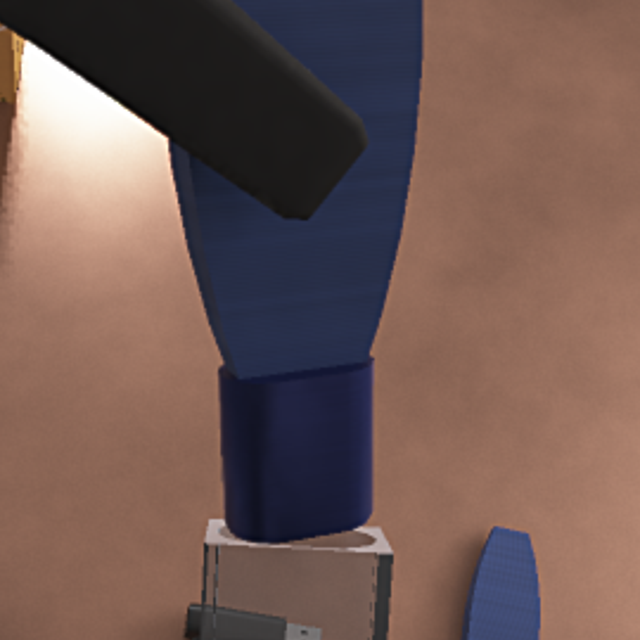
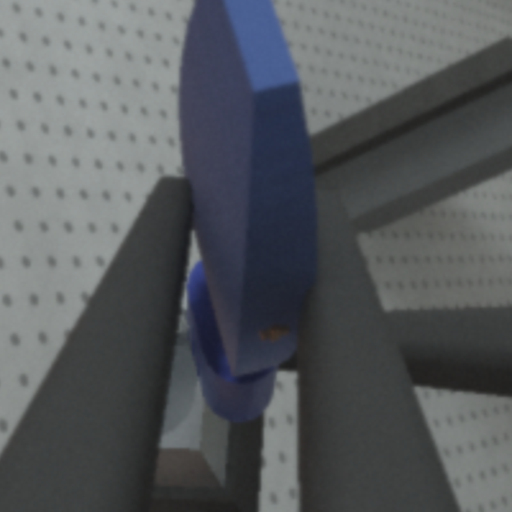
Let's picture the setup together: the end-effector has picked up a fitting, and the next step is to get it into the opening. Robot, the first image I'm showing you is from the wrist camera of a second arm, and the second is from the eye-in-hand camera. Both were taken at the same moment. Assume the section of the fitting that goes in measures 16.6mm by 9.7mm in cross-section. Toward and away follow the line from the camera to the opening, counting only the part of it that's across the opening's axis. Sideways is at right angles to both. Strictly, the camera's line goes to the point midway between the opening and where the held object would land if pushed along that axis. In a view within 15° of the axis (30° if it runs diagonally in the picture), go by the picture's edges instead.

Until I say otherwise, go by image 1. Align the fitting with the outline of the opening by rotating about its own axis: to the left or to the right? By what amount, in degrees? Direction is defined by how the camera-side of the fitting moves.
left, 20 degrees
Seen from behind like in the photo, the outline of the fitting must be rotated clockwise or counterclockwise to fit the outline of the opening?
clockwise
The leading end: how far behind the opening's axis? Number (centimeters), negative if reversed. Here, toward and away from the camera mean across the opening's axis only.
-1.14
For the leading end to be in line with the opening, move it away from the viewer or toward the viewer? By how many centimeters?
away, 1.14 cm
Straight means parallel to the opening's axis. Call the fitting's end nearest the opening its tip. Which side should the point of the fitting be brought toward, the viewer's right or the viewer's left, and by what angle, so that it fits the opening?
The viewer's left, 4°
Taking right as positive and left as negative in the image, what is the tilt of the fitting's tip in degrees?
4°
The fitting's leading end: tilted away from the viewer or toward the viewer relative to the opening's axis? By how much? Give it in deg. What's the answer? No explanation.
away, 14 degrees
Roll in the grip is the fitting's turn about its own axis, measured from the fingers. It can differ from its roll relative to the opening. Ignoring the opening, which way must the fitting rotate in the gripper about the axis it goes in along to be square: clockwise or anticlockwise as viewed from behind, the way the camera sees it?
clockwise
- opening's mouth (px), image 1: [296, 535]
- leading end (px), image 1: [298, 520]
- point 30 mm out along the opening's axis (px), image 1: [310, 281]
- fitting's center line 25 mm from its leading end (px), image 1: [294, 296]
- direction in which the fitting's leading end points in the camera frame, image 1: [0.05, 0.93, 0.36]
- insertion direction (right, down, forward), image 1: [-0.04, 0.99, 0.14]
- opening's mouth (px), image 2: [156, 367]
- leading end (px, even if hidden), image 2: [230, 359]
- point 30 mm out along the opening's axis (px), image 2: [96, 268]
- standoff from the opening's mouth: 0.40 cm
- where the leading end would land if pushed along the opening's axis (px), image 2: [236, 371]
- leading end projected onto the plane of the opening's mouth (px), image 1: [296, 556]
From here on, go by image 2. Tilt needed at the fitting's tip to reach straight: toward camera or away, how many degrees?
Toward, 11°
